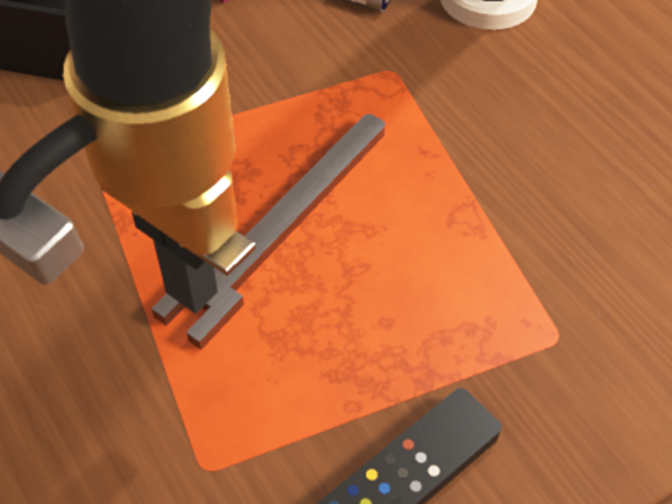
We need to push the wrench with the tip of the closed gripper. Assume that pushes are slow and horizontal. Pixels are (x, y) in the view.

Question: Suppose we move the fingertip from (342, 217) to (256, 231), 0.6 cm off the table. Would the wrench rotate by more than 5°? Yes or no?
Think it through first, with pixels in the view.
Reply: In the view, it goes mostly left.
The center of mass is at (275, 227).
The push's line passes through the center of mass.
Pushing left, through the center of mass, slides it with almost no turn.
Answer: No
